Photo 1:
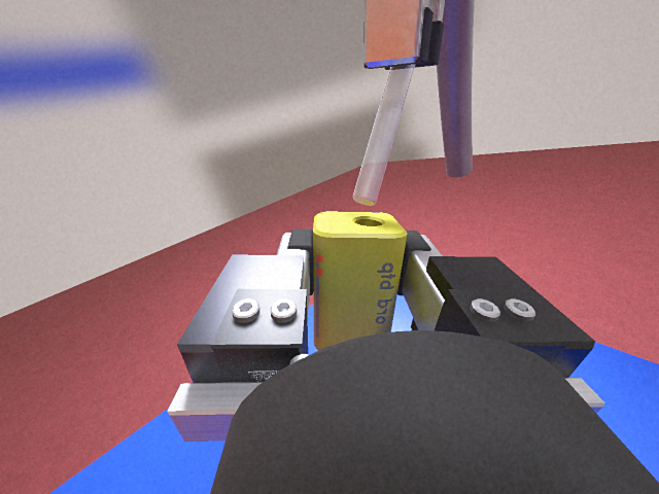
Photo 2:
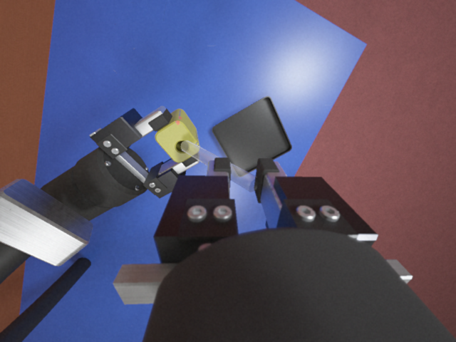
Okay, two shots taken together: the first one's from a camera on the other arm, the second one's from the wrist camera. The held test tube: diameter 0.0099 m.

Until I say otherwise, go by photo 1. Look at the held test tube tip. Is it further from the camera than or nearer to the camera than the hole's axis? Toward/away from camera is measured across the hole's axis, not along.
further
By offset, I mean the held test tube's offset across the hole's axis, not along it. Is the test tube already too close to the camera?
No
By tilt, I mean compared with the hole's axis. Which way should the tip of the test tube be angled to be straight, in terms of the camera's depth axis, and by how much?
Away from the camera, 30°
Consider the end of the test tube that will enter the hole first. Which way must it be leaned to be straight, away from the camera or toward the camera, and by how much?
Away from the camera, 30°
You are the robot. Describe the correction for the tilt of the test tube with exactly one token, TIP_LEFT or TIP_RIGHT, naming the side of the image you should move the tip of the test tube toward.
TIP_RIGHT
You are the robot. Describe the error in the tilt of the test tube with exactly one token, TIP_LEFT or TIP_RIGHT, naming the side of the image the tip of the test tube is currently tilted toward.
TIP_LEFT
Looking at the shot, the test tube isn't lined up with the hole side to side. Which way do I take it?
Right
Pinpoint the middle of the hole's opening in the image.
(368, 220)
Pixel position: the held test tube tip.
(363, 201)
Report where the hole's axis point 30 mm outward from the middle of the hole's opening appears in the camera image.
(375, 140)
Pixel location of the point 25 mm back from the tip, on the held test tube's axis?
(380, 145)
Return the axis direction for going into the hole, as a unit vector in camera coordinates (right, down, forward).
[-0.03, 0.92, 0.40]
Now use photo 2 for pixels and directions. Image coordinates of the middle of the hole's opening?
(182, 147)
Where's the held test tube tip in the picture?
(185, 145)
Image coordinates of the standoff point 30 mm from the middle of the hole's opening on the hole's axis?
(181, 162)
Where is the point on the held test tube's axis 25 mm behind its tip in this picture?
(202, 155)
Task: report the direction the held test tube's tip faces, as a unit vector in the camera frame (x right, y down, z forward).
[-0.70, -0.38, 0.61]
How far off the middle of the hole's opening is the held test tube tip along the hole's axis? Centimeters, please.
0.7 cm
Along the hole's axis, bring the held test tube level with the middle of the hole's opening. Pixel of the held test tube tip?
(185, 142)
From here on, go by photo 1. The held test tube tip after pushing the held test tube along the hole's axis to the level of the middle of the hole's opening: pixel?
(362, 217)
